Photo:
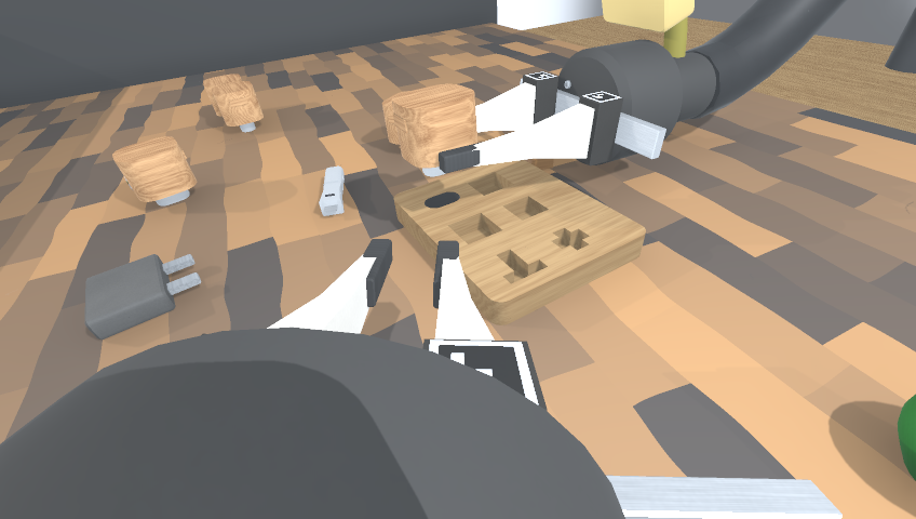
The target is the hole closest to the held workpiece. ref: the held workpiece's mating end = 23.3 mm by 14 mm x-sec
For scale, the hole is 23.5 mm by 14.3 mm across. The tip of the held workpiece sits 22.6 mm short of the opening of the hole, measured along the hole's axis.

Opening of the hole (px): [442, 199]
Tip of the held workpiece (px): [442, 169]
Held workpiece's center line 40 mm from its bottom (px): [433, 98]
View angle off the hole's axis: 60°
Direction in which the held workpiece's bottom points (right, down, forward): [0.10, 0.80, 0.59]
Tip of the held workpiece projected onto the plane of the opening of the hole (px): [445, 202]
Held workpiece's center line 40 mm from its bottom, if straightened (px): [434, 99]
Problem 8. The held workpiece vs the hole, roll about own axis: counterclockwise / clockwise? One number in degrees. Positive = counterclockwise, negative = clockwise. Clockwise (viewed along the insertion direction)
-1
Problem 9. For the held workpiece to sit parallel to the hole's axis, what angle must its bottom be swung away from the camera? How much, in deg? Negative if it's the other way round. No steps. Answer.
2
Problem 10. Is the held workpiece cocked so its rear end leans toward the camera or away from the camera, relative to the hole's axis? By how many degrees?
Away, 2°
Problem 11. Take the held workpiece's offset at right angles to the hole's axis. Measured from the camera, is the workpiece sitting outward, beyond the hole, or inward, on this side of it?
Inward
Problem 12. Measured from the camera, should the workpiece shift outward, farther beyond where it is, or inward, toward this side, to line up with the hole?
Outward
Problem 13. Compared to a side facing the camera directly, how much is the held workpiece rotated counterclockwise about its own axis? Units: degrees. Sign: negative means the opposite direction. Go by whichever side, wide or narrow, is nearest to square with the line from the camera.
25
